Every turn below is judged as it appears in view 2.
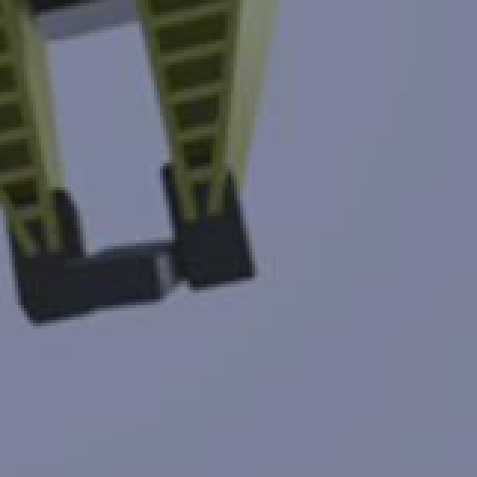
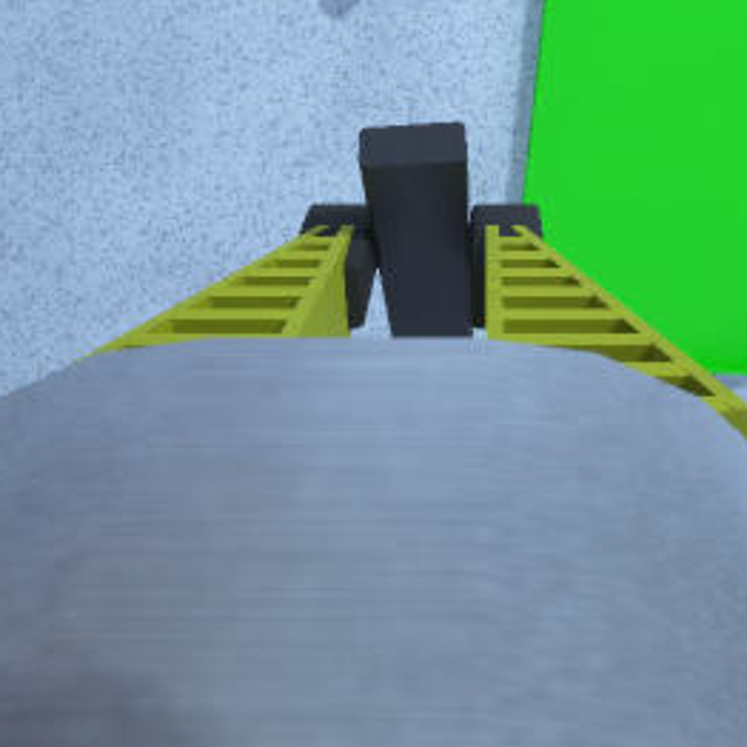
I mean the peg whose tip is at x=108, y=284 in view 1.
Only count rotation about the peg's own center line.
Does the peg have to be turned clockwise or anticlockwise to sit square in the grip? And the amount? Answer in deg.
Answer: clockwise, 5°
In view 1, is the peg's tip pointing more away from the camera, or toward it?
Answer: toward
